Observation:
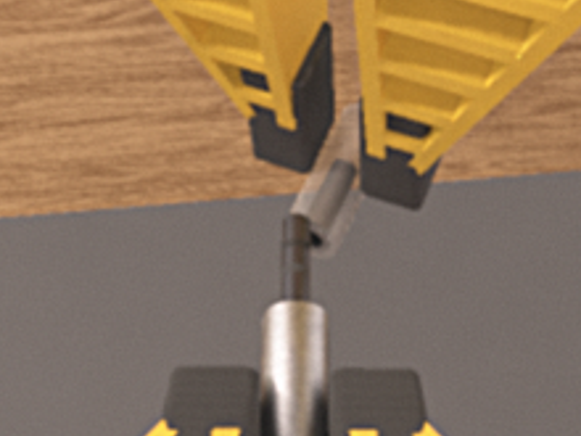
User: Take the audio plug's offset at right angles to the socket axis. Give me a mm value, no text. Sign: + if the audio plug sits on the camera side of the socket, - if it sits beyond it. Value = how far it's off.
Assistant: 19.8
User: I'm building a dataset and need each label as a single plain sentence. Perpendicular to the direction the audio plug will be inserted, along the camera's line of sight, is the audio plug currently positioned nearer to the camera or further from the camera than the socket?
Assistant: It is positioned nearer to the camera.
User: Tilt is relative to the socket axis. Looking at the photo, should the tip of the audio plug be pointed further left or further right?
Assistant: It should be pointed further right.
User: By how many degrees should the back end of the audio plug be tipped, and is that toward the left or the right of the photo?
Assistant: 22°, toward the left.
